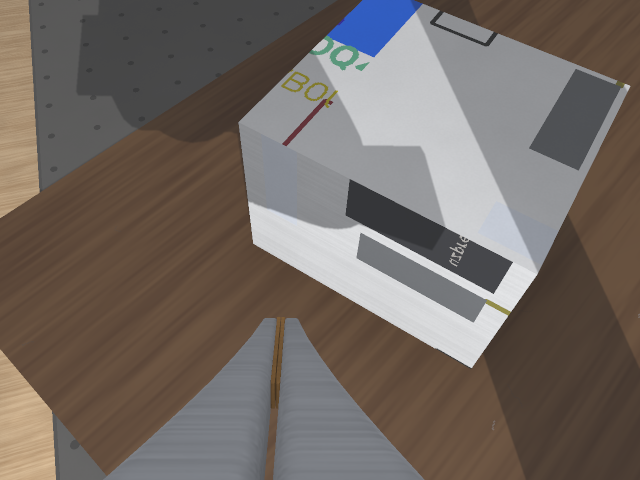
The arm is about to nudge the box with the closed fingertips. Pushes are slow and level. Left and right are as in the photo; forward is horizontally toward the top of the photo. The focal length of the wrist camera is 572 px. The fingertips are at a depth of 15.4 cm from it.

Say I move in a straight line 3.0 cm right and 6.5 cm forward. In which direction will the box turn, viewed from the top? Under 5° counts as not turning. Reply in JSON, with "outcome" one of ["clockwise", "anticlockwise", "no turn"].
{"outcome": "clockwise"}

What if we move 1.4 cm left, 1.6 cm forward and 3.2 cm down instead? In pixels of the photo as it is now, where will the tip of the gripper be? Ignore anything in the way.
(243, 322)

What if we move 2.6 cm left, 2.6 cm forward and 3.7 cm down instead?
(210, 303)

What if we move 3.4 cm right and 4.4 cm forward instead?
(396, 199)

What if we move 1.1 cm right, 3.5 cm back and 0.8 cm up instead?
(324, 456)

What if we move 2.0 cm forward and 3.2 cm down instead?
(285, 313)

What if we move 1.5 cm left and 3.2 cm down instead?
(237, 369)

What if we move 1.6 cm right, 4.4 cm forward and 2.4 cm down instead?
(334, 240)

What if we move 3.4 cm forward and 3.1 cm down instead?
(287, 275)
